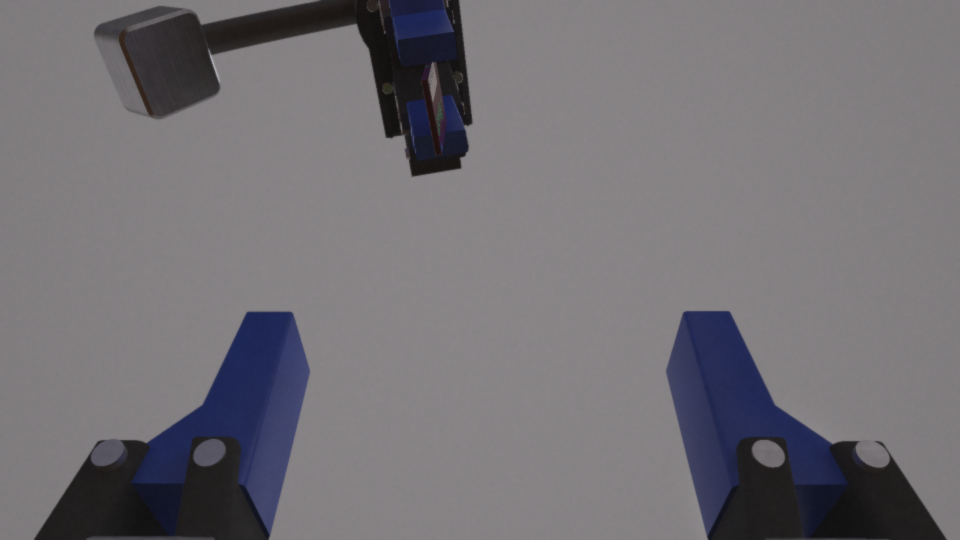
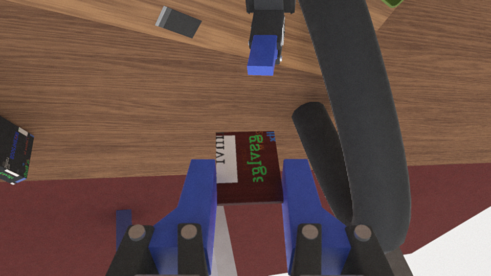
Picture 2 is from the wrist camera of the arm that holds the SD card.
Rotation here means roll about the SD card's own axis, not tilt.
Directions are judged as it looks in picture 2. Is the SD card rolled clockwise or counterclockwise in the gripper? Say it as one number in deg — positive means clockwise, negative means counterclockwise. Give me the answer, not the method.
3
